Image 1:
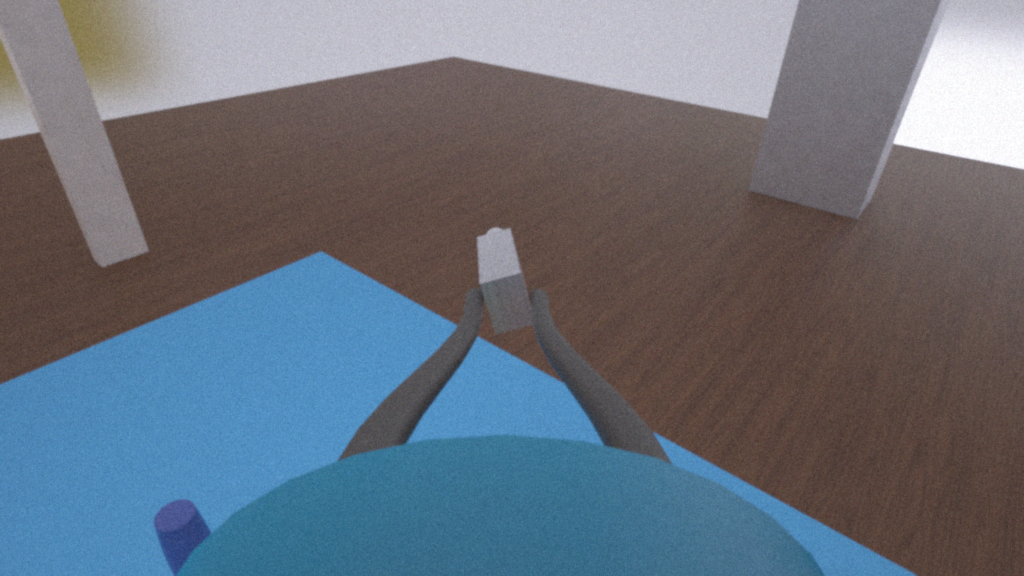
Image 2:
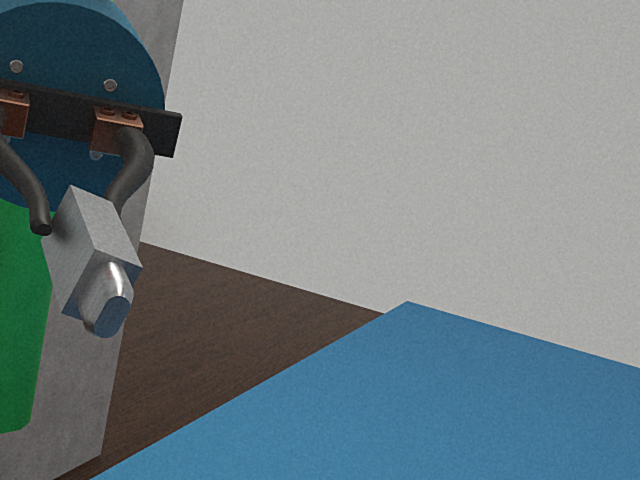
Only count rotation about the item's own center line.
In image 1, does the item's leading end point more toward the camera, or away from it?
away
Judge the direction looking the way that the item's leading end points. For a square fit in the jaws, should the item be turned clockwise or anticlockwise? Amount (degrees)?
clockwise, 16°
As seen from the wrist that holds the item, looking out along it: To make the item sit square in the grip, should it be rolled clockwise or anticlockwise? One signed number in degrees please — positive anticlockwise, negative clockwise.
-16
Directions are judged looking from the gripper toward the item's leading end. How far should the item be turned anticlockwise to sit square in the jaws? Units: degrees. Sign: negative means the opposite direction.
-16
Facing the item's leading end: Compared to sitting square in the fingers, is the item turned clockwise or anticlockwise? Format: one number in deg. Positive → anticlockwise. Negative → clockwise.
-16
